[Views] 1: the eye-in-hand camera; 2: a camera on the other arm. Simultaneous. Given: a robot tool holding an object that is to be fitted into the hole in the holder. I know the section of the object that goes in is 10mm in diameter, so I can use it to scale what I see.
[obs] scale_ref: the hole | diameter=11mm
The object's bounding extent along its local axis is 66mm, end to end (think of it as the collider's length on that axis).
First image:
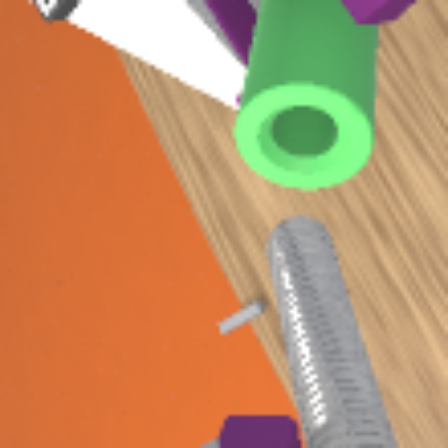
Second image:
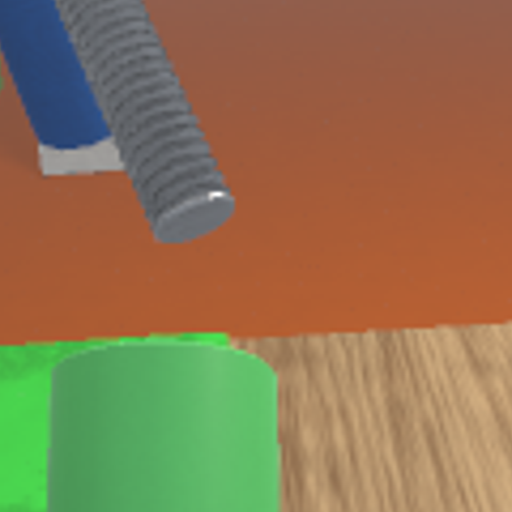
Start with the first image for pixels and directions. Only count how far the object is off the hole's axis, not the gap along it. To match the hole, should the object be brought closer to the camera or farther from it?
Closer
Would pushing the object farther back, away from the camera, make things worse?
Yes
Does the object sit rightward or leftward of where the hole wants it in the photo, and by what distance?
Rightward, 1.0 mm
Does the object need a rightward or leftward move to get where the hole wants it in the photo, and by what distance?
Leftward, 1.0 mm
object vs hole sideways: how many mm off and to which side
1.0 mm, right
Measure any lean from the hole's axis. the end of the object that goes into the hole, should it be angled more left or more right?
right
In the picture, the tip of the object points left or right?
left
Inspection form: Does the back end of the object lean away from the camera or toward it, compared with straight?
The back end leans 21° toward the camera.
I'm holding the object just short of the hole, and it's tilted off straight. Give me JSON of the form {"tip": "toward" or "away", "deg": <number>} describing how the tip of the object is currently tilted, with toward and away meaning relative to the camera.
{"tip": "away", "deg": 21}
